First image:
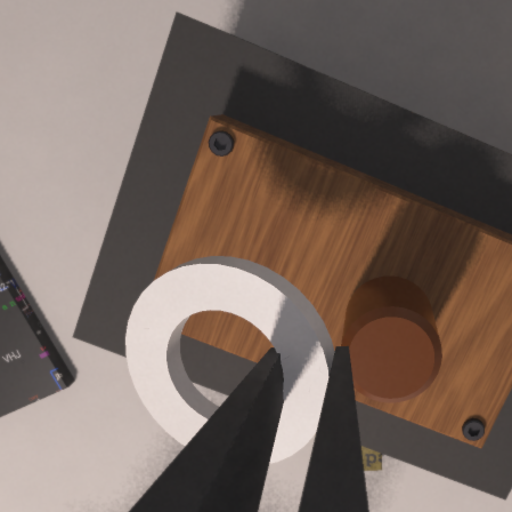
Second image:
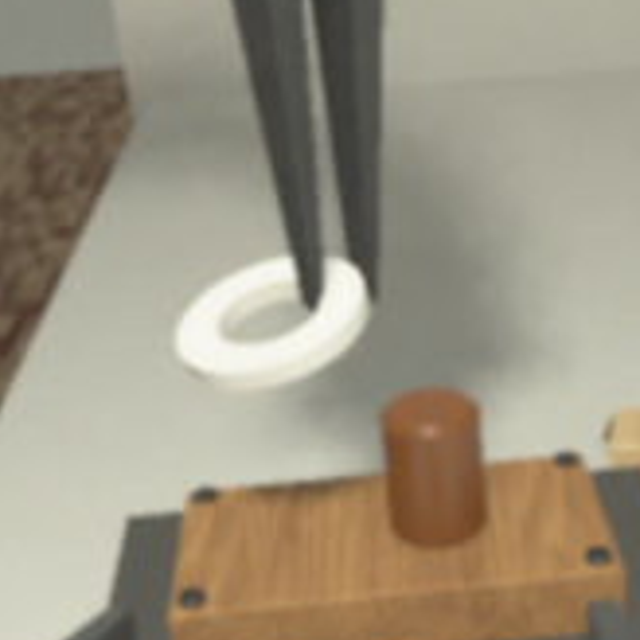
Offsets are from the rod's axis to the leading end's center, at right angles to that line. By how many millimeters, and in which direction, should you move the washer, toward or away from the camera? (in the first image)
2.0 mm away from the camera
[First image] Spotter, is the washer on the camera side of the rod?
Yes
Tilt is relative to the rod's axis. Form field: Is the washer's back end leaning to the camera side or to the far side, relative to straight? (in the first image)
The back end leans 8° to the far side.
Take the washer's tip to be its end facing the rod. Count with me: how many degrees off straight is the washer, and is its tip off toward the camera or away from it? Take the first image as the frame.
8 degrees, toward the camera.
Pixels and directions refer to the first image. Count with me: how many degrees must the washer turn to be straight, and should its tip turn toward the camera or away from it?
8 degrees, away from the camera.
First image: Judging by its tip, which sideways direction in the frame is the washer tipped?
Right
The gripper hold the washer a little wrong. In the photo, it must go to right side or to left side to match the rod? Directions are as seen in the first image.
Right side
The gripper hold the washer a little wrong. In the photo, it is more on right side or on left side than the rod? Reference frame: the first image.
Left side
